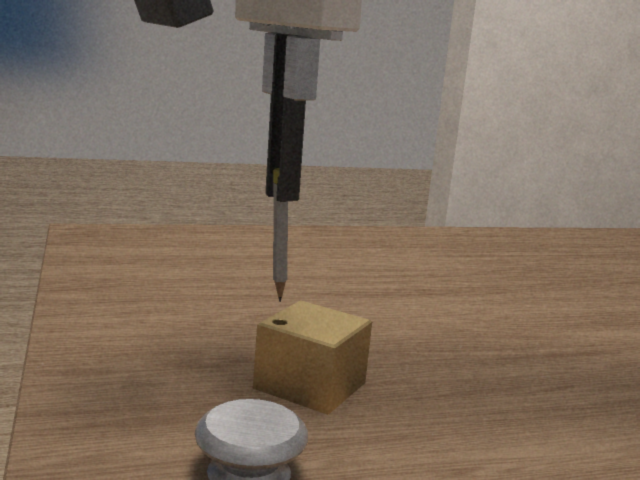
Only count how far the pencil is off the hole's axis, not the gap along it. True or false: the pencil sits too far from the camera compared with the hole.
True

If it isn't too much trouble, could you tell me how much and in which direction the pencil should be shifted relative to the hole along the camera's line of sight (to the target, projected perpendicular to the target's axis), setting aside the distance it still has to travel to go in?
15 mm toward the camera

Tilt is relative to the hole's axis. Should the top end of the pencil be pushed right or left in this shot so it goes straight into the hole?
Right.

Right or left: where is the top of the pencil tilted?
left

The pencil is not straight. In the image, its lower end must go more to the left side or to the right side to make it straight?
left
